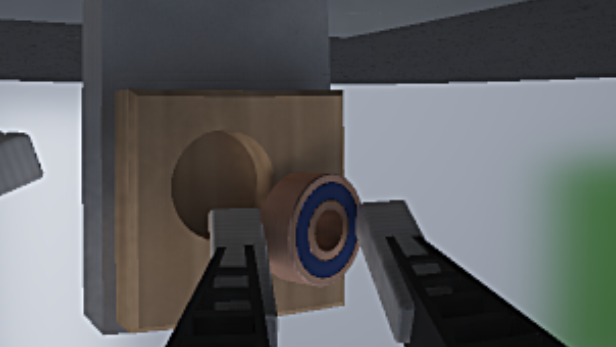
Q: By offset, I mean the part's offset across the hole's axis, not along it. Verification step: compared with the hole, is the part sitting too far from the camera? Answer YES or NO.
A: YES

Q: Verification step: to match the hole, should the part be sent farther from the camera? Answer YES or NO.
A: NO

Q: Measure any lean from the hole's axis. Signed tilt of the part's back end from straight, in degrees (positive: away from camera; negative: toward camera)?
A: +17°

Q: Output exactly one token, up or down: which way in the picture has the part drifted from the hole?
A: down

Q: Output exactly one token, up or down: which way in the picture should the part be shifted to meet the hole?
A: up

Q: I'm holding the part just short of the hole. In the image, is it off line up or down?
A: down
